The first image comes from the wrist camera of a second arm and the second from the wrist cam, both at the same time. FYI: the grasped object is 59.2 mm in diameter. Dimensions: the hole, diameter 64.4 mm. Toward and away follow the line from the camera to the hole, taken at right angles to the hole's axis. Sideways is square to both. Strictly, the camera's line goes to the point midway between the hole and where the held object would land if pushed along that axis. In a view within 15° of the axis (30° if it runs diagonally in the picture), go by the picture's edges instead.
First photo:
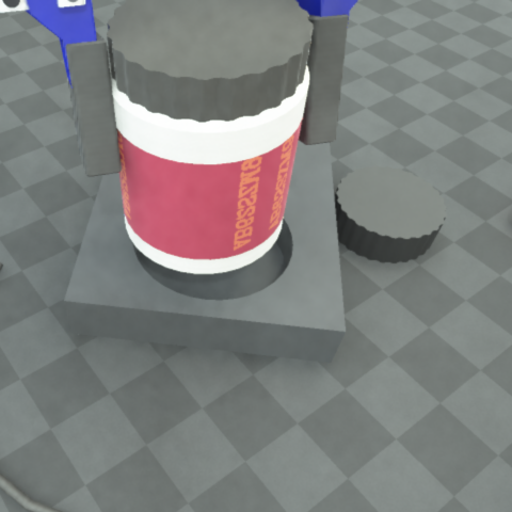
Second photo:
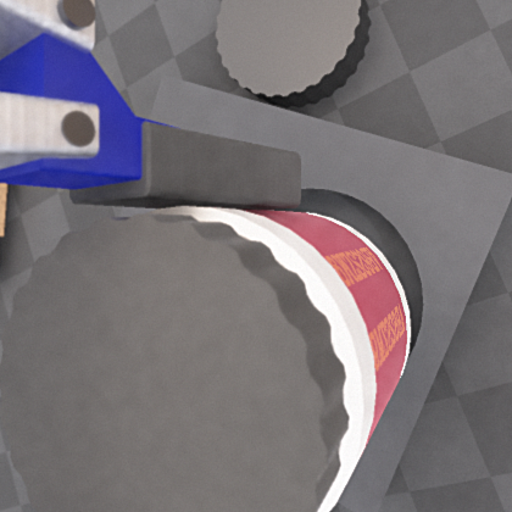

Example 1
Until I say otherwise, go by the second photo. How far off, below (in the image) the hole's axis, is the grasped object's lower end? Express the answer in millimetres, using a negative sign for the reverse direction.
5.2

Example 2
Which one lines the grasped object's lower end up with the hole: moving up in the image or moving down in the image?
up

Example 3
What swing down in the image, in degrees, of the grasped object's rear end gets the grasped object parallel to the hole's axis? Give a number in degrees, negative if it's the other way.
-2

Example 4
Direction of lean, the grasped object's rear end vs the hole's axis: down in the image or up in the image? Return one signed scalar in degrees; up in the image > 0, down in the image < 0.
-2

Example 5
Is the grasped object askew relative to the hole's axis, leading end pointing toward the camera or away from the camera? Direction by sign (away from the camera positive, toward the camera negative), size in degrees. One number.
-1
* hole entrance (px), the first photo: [212, 237]
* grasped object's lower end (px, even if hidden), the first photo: [202, 217]
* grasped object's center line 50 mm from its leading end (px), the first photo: [206, 99]
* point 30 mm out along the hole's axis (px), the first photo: [218, 178]
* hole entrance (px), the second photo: [307, 297]
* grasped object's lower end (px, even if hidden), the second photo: [297, 321]
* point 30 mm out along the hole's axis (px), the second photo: [270, 309]
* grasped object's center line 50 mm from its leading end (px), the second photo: [211, 368]
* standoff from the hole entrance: 12.6 mm
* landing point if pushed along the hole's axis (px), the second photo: [310, 315]
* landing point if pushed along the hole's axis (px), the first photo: [201, 241]

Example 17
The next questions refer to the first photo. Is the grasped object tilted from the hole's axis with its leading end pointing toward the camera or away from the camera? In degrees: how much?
away, 1°

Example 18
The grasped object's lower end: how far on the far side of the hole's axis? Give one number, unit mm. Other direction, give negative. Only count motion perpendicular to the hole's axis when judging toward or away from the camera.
-2.8
